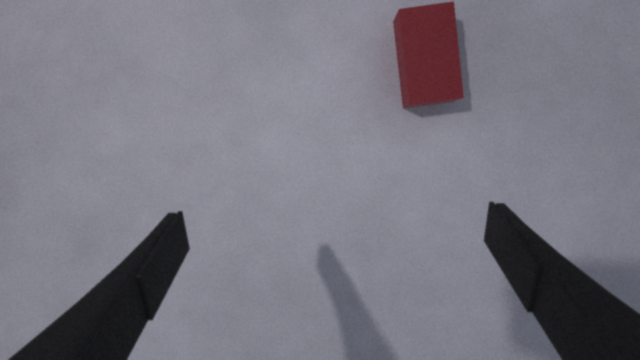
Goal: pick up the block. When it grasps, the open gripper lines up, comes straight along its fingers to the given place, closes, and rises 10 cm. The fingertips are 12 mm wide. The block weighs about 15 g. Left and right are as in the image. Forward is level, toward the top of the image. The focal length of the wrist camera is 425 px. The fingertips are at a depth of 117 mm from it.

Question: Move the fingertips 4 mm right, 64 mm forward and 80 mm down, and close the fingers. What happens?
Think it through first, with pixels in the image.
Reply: Open fingertips: (252, 54) and (435, 47)
Their height above the table: 9 mm
Way in: a finger hits the block at (443, 65).
Answer: A finger hits the block on the way in.

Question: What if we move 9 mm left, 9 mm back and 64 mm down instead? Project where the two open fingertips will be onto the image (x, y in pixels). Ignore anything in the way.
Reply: (217, 220) and (409, 214)
